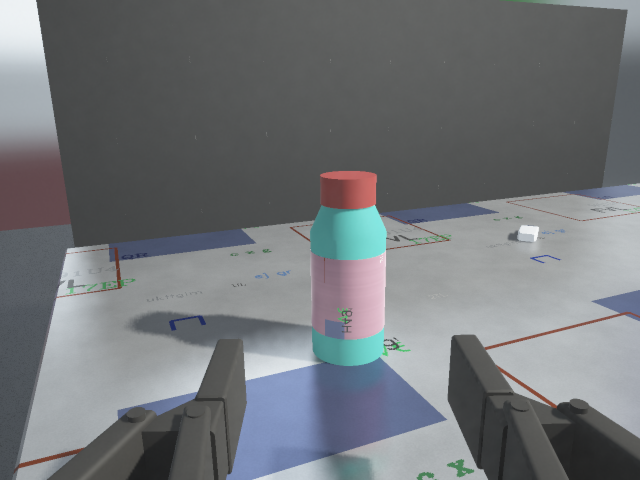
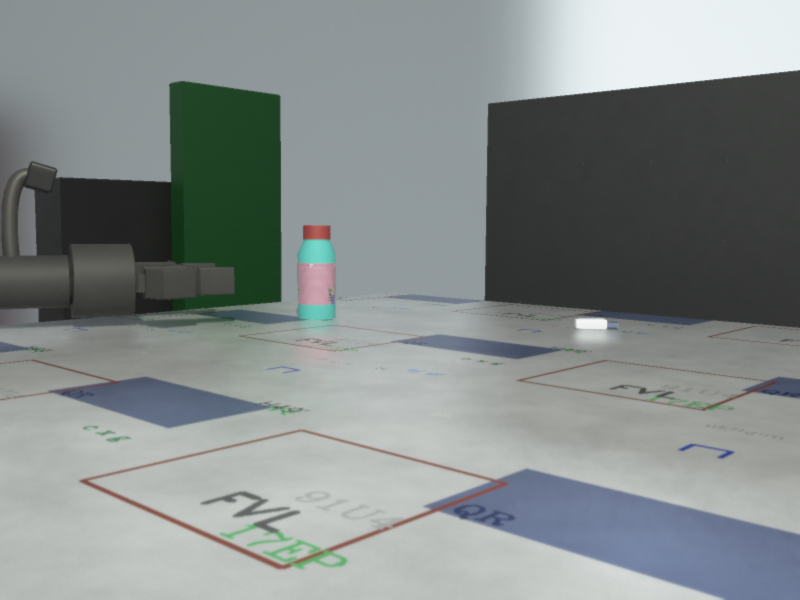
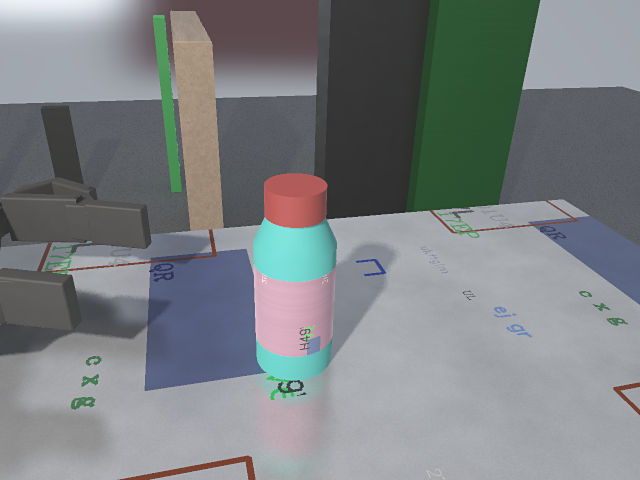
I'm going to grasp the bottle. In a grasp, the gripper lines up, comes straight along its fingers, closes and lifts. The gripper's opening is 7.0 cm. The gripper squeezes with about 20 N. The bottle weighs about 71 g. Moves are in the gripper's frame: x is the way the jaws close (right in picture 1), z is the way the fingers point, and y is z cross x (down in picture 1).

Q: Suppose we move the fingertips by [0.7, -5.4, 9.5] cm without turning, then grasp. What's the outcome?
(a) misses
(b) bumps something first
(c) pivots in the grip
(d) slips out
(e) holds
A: e

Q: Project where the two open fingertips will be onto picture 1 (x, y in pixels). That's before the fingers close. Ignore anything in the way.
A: [279, 174] and [420, 172]

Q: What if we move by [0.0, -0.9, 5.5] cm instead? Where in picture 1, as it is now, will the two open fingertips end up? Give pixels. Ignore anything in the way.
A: [260, 289] and [418, 287]
